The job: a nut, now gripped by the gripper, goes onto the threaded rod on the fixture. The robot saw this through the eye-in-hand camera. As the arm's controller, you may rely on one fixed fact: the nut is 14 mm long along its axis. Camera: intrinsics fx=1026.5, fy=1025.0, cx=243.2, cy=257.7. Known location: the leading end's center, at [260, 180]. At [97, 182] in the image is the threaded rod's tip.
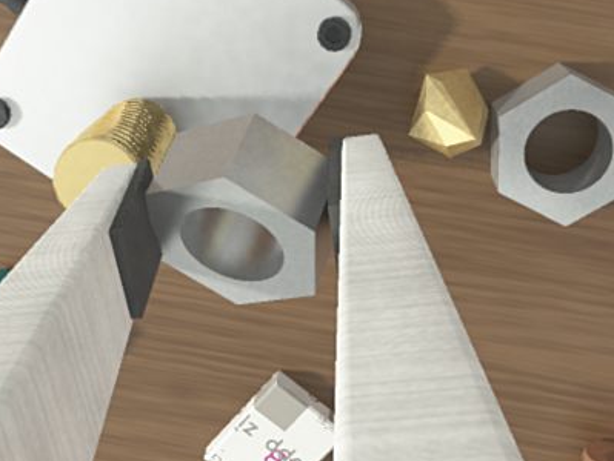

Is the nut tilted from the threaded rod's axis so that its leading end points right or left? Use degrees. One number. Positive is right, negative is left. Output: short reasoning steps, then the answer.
Leading end at [260, 180]
10 mm back along its center line: [239, 227]
If it were straight, that would be at [253, 199]
The difference has a component of 15.4 px left
At about 6.7 px/mm, that's 15.4 / 6.7 = 2.3 mm
Its back end leans asin(2.3 / 10) = 13° that way, so its leading end points right
Answer: 13
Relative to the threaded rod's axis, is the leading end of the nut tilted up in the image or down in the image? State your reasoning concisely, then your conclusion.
Leading end at [260, 180]
10 mm back along its center line: [239, 227]
If it were straight, that would be at [253, 199]
The difference has a component of 32.5 px down in the image
At about 6.42 px/mm, that's 32.5 / 6.42 = 5.1 mm
Its back end leans asin(5.1 / 10) = 31° that way, so its leading end points up in the image
Answer: up
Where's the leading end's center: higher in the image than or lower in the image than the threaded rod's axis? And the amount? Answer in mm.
higher, 3.7 mm
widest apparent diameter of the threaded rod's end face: 87 px
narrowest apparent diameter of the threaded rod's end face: 80 px
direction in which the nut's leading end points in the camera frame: [0.32, -0.75, 0.58]
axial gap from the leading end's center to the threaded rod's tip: 8.8 mm
